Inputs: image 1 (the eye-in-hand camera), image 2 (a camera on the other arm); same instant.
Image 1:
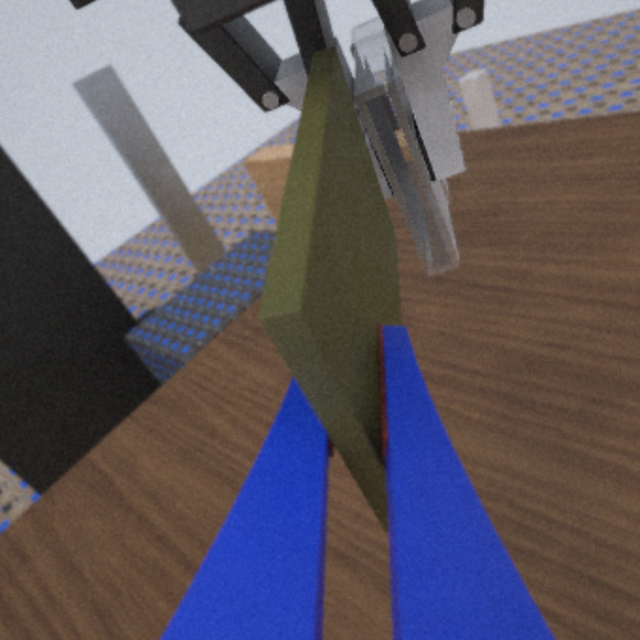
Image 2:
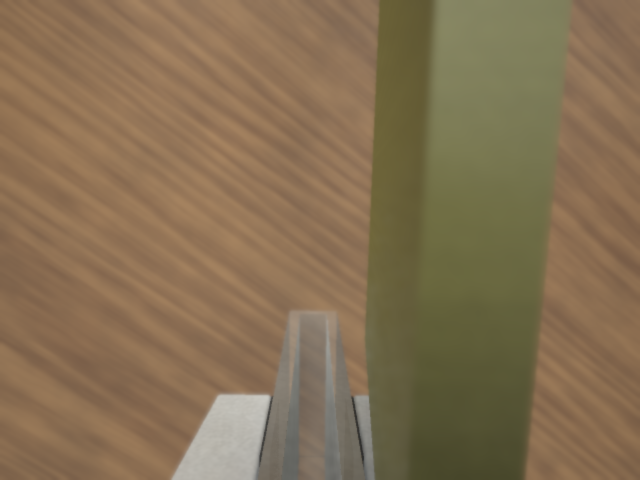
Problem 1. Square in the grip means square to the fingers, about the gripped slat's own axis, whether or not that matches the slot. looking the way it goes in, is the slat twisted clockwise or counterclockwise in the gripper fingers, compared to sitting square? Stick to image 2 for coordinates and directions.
counterclockwise
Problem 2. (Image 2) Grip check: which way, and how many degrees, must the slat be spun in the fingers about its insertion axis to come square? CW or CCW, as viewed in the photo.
CW 17°
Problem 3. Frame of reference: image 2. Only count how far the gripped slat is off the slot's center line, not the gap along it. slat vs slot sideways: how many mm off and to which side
11.7 mm, right
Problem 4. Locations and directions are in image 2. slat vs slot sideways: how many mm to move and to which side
11.7 mm, left
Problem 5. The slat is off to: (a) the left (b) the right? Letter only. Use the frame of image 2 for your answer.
b
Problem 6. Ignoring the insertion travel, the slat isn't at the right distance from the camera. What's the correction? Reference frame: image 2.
Move it farther from the camera.
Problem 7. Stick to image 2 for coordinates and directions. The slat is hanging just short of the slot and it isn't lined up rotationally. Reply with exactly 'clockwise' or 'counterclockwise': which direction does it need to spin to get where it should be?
counterclockwise
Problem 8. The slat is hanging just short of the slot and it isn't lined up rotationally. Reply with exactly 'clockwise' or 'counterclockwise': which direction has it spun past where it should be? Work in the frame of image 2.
clockwise
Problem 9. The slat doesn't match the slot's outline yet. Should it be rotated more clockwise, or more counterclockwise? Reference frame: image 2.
It should be rotated more counterclockwise.
